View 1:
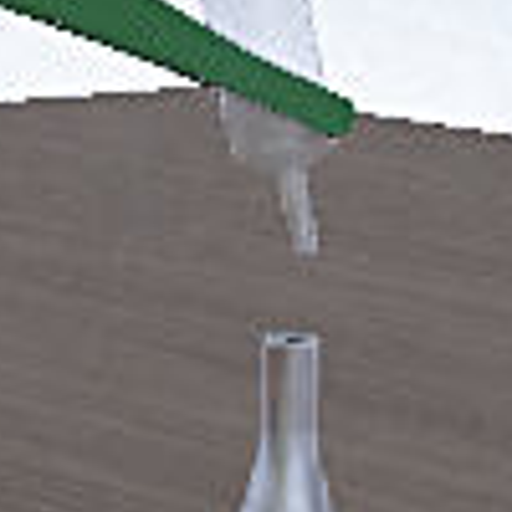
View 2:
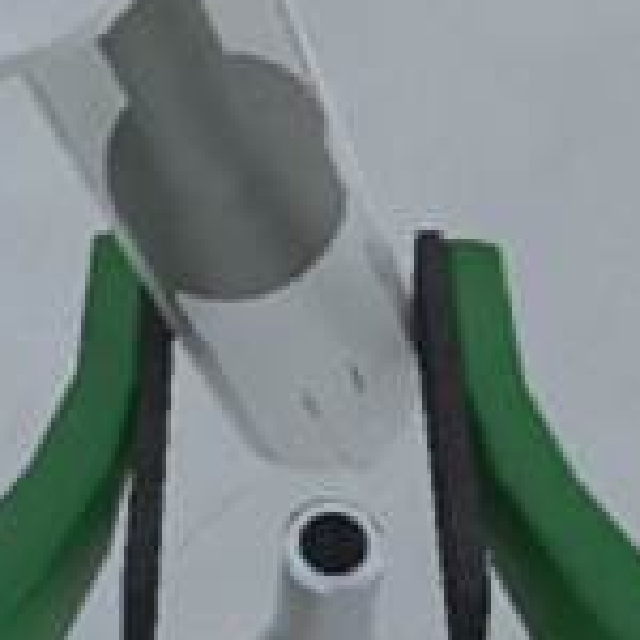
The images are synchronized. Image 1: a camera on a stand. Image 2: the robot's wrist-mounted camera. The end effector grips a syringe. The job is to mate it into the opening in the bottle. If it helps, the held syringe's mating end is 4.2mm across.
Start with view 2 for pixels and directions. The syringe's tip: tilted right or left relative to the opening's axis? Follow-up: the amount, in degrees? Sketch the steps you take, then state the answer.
Tip at (362, 448)
50 mm back along its center line: (195, 114)
If it were straight, that would be at (421, 5)
The difference has a component of 207.9 px left
At about 17.64 px/mm, that's 207.9 / 17.64 = 11.8 mm
Its rear end leans asin(11.8 / 50) = 14° that way, so its tip points right
Answer: right, 14 degrees
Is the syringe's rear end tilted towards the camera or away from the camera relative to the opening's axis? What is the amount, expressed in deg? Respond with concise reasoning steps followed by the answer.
Tip at (362, 448)
50 mm back along its center line: (195, 114)
If it were straight, that would be at (421, 5)
The difference has a component of 113.2 px towards the camera
At about 13.64 px/mm, that's 113.2 / 13.64 = 8.3 mm
Its rear end leans asin(8.3 / 50) = 10° that way, so its tip points away from the camera
Answer: towards, 10 degrees
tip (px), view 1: (306, 254)
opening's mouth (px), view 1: (291, 338)
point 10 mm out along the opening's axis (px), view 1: (292, 266)
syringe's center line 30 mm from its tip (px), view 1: (262, 42)
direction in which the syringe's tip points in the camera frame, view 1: [0.19, 0.97, -0.13]
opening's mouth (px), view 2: (333, 543)
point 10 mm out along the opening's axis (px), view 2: (341, 478)
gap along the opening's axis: 11.9 mm
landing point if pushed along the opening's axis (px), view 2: (351, 527)
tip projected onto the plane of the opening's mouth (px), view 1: (304, 339)
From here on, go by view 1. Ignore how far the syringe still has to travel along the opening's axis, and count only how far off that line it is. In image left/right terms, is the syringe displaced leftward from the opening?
No
